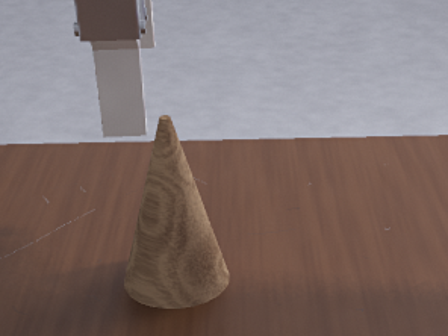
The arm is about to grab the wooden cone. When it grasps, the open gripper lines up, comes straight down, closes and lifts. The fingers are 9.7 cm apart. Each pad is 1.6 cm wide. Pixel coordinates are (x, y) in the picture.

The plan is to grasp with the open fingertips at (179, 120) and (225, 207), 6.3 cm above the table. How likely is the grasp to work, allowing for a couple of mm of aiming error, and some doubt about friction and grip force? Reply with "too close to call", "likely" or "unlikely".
unlikely
